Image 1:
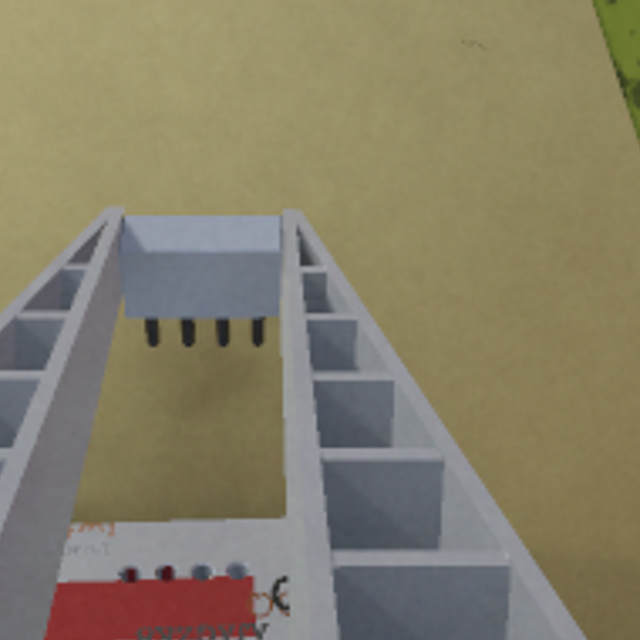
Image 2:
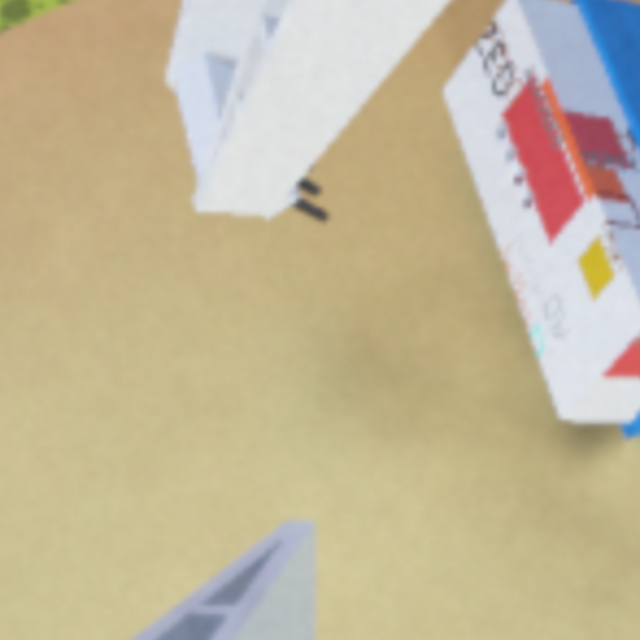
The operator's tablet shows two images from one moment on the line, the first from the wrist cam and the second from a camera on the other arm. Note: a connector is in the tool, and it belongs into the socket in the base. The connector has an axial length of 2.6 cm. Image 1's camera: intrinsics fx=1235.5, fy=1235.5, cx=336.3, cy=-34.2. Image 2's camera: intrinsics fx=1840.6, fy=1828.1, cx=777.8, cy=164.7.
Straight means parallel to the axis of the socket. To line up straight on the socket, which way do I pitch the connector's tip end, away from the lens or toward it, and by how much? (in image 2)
Toward the lens, 19.3°

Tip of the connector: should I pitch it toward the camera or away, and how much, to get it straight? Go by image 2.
Toward, 19.3°

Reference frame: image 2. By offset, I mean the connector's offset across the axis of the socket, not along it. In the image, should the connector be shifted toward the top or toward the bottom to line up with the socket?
Toward the top

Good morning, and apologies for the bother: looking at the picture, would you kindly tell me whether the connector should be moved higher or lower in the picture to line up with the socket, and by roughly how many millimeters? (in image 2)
Higher, by 6.8 mm

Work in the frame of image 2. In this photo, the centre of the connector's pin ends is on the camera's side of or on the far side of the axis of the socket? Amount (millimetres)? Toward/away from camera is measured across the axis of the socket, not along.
10.7 mm to the far side

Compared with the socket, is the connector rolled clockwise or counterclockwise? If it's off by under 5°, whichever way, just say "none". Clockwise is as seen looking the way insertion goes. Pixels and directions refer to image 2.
none
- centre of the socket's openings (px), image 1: (184,571)
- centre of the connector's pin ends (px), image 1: (205,340)
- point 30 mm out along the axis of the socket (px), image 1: (185,391)
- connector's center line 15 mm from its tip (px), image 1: (203,281)
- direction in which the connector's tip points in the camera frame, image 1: [-0.05, 0.75, 0.66]
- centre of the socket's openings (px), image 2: (513,164)
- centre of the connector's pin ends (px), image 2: (313,178)
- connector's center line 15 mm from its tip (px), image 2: (250,143)
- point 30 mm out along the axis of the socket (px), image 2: (350,140)
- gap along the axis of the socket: 29.8 mm
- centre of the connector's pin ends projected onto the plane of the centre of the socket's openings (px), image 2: (473,199)
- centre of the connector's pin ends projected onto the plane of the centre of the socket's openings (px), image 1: (204,510)
